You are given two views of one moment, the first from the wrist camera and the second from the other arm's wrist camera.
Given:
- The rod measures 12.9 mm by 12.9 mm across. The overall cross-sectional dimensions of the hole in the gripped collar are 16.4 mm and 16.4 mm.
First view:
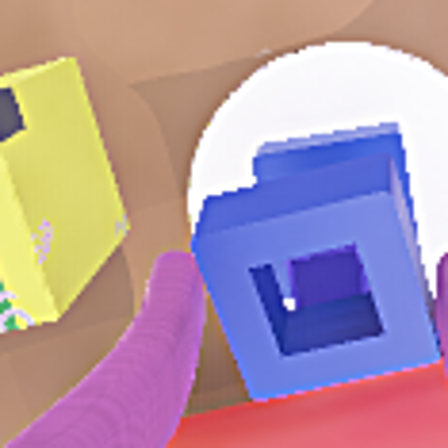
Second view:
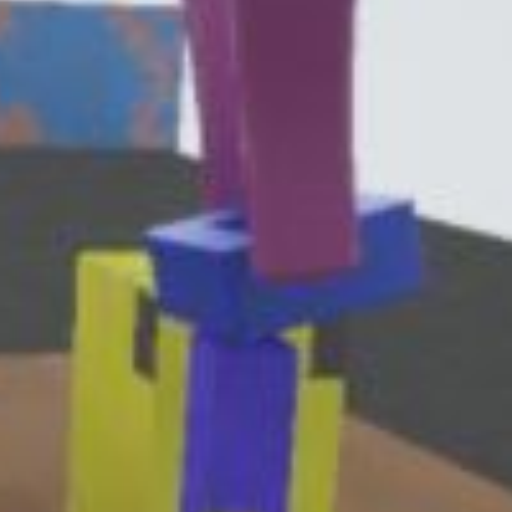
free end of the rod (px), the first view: (328, 286)
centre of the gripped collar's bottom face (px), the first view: (321, 257)
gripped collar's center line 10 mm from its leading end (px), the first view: (319, 290)
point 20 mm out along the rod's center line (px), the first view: (323, 326)
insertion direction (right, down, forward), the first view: [0.05, -0.30, 0.95]
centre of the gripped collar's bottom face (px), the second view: (288, 303)
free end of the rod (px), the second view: (244, 334)
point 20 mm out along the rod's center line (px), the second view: (254, 201)
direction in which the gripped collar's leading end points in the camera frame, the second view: [0.20, 0.96, 0.21]
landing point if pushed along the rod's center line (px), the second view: (285, 334)
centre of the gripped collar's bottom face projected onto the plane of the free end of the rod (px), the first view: (323, 249)
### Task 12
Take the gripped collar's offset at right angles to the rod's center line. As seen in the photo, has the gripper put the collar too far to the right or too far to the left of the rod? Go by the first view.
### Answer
It has put it too far to the left.
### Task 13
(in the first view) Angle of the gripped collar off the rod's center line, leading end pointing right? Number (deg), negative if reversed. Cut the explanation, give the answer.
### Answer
-2
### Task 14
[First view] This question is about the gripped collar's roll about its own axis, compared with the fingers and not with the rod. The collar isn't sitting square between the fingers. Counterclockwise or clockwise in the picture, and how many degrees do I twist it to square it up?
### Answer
Clockwise, 16°
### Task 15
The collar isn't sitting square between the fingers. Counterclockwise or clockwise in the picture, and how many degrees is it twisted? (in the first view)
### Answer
Counterclockwise, 16°
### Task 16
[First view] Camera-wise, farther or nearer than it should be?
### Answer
Nearer
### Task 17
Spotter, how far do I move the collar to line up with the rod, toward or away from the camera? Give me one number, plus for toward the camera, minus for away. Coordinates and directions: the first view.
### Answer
-6.2 mm
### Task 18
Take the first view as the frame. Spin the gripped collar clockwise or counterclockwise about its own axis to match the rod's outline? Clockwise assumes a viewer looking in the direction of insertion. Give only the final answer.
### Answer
clockwise
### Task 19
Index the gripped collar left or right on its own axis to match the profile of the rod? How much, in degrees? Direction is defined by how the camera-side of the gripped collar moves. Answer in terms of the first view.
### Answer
6 degrees right
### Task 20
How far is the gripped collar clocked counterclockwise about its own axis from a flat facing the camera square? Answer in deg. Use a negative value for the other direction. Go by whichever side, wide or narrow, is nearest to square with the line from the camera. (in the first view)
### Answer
+21
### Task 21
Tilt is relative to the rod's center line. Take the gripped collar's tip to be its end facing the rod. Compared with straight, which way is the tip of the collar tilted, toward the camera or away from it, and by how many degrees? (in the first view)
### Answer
Toward the camera, 14°
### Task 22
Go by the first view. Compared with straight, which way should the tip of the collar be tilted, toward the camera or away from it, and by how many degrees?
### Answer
Away from the camera, 14°
